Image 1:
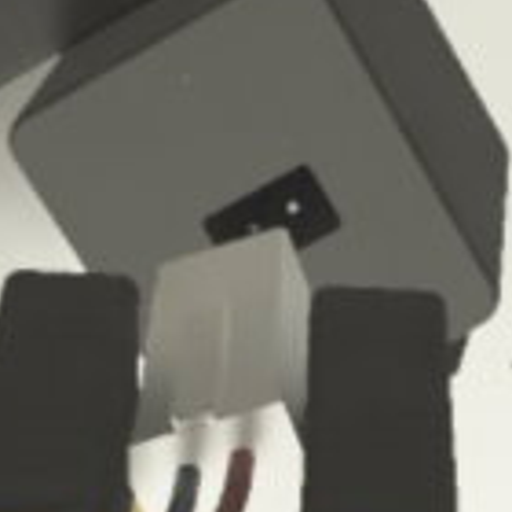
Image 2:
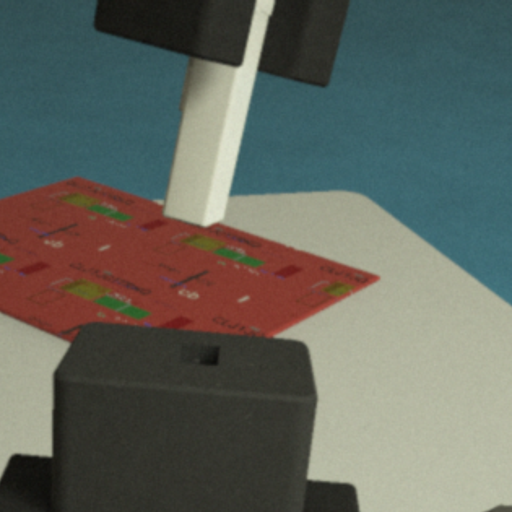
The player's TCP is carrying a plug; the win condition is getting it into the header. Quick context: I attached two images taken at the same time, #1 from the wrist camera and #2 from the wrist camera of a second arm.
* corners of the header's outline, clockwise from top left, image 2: [176, 342], [220, 346], [217, 366], [171, 362]
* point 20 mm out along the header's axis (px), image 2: [206, 218]
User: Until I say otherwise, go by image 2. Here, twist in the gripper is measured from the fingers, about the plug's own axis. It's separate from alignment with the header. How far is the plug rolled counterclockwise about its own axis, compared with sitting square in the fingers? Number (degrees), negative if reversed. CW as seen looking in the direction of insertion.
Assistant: 22
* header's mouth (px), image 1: [271, 223]
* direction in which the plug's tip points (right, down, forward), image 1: [0.02, -0.56, 0.83]
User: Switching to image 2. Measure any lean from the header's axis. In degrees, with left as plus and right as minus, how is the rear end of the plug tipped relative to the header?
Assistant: -8°
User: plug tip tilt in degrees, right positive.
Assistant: -8
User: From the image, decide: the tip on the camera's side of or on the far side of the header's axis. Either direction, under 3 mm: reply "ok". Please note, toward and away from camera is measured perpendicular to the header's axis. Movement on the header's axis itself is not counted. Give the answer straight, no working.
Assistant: ok
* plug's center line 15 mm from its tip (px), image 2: [216, 108]
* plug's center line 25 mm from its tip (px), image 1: [218, 432]
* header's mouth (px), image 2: [196, 354]
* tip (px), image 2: [192, 218]
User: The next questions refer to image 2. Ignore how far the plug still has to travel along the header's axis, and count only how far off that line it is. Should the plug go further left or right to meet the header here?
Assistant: right
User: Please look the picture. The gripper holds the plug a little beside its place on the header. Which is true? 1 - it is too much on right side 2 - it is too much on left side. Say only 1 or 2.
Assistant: 2
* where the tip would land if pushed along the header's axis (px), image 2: [183, 352]
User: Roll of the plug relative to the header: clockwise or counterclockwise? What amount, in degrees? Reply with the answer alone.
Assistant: clockwise, 12°
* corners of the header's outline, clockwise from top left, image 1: [198, 221], [306, 161], [345, 226], [237, 284]
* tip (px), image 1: [234, 279]
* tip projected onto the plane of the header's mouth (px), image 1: [261, 203]
